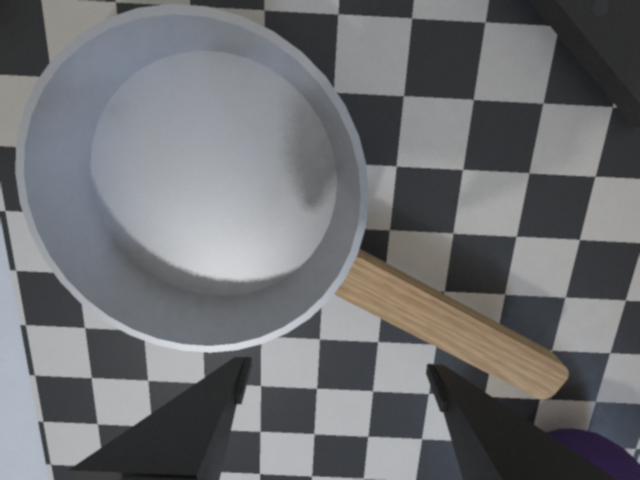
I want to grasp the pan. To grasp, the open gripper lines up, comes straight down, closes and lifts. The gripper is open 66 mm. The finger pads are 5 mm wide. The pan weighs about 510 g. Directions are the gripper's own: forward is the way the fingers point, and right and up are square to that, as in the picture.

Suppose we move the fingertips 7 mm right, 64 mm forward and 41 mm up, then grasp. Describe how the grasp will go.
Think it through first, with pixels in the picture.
Open fingertips: (285, 215) and (420, 220)
Their height above the table: 20 mm
Way in: clear.
The fingers overlap it by 22 mm from their tips.
Width at the pads: 9 mm
Once gripped, the pads press on it about 15° from head-on.
Weight: about 510 g
Center of mass: (226, 196), 63 mm horizontally from the middle of where it's gripped
That's more twist than the pads can resist.
Answer: It swings in the fingers, since they grip too far from its center of mass.
